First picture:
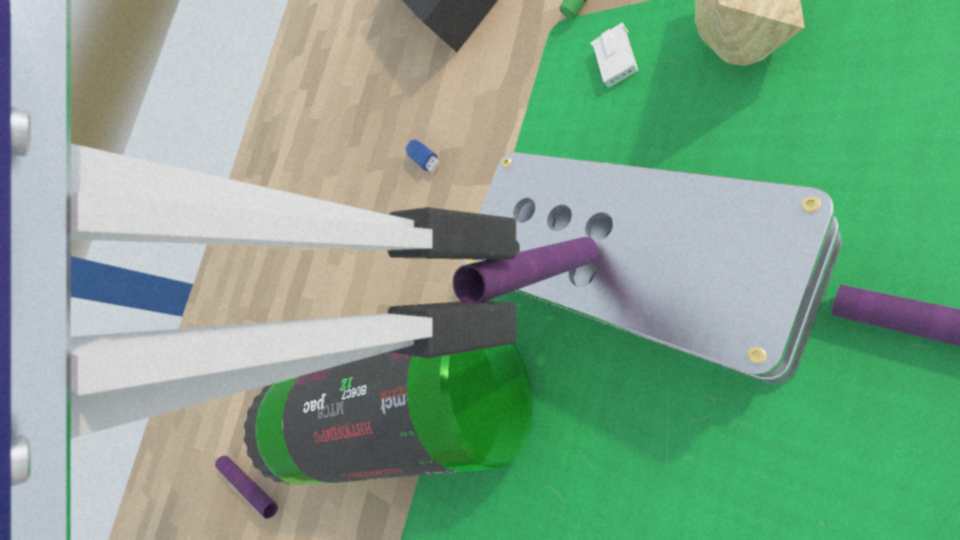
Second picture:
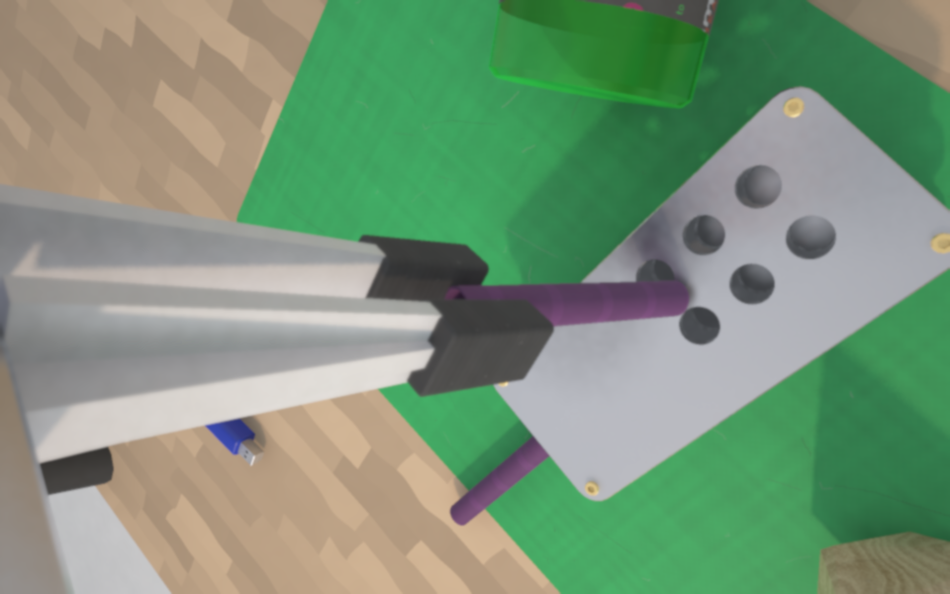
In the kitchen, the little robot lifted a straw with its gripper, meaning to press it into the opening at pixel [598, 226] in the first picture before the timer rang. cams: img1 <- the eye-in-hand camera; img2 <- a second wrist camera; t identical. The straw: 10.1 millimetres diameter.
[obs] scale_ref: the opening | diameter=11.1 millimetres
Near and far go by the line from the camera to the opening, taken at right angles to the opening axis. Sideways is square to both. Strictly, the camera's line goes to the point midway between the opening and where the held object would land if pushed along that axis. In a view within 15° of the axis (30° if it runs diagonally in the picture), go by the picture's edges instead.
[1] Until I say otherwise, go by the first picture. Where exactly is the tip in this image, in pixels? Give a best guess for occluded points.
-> [585, 250]
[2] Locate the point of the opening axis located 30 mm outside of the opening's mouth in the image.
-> [558, 196]
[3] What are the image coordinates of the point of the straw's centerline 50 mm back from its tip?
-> [518, 270]
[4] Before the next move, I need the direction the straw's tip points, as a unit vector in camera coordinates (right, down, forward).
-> [0.55, -0.14, 0.82]
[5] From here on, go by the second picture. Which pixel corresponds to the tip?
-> [673, 298]
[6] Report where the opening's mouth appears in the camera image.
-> [699, 325]
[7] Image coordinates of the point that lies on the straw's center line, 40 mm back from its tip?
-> [572, 304]
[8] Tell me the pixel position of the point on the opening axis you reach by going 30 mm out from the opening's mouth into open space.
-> [675, 354]
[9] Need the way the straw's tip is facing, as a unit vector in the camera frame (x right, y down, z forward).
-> [0.81, -0.03, 0.59]
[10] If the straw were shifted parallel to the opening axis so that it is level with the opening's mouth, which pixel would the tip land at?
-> [675, 297]
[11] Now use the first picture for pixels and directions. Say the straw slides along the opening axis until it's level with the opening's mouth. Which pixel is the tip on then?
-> [587, 252]
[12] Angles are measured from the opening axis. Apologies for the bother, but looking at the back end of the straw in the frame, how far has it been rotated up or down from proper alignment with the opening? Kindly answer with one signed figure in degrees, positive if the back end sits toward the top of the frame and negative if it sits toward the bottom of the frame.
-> -16.1°
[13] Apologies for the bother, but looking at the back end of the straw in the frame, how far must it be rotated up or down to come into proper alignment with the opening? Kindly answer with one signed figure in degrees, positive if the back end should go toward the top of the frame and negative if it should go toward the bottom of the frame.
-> +16.1°
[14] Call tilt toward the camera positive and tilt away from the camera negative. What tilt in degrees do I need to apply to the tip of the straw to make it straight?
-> +17.9°
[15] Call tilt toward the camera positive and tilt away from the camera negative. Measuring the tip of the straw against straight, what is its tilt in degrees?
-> -17.9°
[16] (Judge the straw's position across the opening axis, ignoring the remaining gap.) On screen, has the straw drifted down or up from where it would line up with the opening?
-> Down
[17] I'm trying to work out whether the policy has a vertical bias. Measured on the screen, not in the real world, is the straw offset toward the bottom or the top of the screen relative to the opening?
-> Bottom
